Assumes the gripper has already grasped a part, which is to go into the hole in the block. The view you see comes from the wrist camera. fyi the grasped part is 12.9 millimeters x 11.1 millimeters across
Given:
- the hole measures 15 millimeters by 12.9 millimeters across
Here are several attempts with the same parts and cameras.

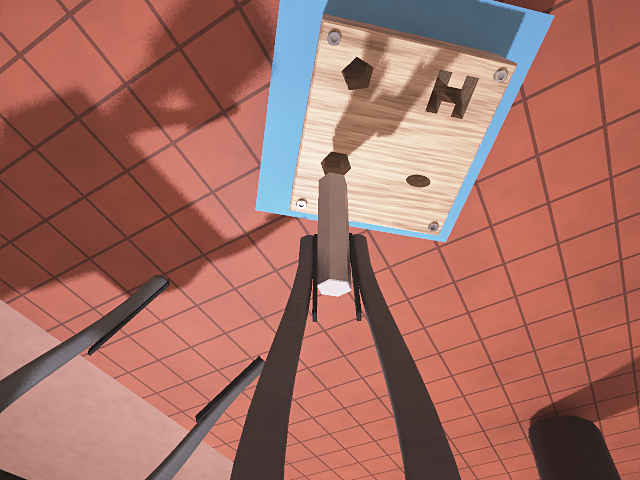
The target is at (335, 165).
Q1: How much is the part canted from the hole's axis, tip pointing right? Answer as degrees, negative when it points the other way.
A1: 2
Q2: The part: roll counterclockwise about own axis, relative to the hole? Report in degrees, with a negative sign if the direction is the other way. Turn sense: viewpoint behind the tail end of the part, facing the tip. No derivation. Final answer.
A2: -4
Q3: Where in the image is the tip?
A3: (332, 182)

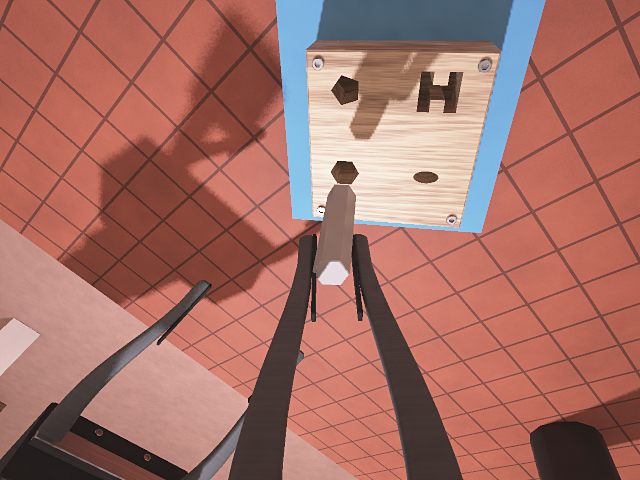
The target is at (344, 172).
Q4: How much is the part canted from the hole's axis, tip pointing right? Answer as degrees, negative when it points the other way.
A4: -3
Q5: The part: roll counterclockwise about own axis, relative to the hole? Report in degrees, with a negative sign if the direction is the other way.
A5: 1
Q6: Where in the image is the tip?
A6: (341, 195)

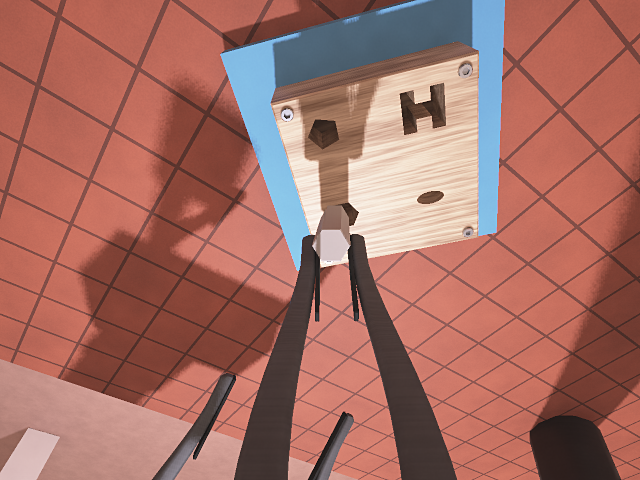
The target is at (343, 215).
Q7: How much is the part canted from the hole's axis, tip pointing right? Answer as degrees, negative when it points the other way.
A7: 2
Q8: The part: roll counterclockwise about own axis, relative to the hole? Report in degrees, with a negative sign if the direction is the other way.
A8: -12
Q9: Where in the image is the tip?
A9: (334, 217)

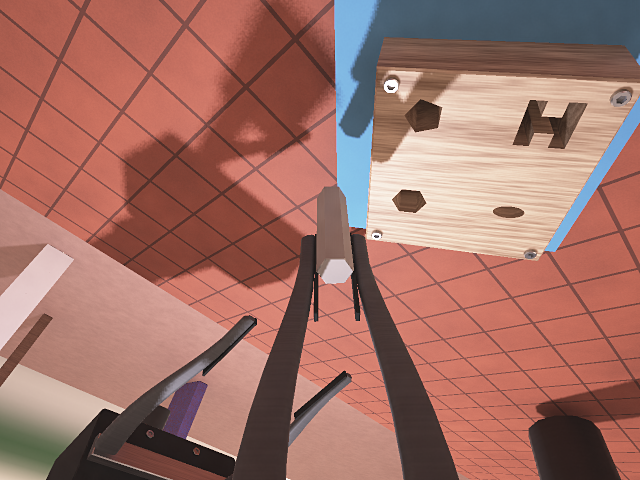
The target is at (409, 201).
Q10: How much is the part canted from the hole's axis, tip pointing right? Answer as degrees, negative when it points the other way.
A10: -11
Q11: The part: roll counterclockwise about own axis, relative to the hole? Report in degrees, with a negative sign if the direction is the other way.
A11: 0
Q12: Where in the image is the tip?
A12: (331, 197)

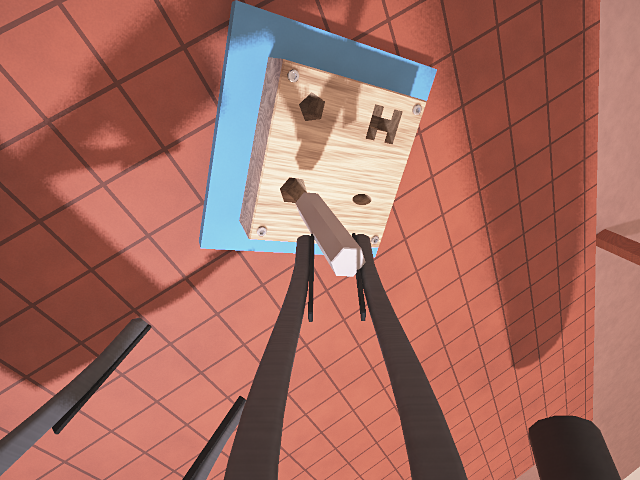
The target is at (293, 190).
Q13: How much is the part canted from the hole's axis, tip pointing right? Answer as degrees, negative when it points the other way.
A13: 5
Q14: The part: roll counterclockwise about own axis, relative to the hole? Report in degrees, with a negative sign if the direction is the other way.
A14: 4
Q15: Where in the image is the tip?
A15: (308, 204)

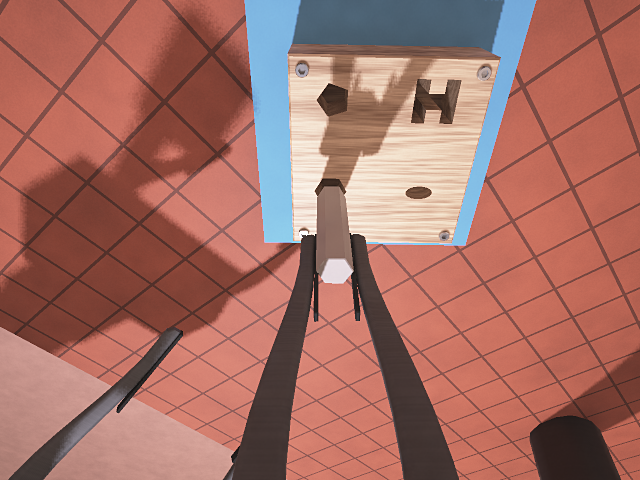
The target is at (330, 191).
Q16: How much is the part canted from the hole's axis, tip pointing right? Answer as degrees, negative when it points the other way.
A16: 0
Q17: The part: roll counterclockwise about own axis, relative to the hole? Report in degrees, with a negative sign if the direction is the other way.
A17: 0
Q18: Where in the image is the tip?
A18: (331, 197)
